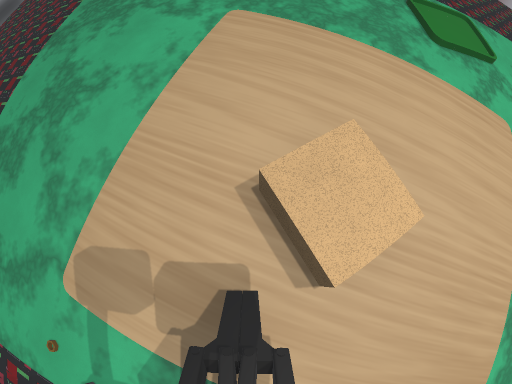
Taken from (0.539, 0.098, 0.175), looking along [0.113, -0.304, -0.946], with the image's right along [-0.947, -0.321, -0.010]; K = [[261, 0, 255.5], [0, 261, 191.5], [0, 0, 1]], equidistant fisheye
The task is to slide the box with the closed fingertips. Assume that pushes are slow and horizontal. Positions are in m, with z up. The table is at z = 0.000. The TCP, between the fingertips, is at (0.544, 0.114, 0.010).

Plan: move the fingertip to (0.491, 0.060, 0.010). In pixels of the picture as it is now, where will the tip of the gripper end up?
(346, 243)

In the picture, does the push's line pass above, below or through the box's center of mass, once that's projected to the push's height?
Below it

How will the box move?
It slides, and turns counterclockwise by about 30° (seen from above).

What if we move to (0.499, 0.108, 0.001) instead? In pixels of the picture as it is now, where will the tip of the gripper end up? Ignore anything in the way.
(311, 309)

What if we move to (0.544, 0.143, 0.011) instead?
(227, 341)

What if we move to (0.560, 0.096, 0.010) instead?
(227, 264)

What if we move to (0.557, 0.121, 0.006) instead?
(220, 302)
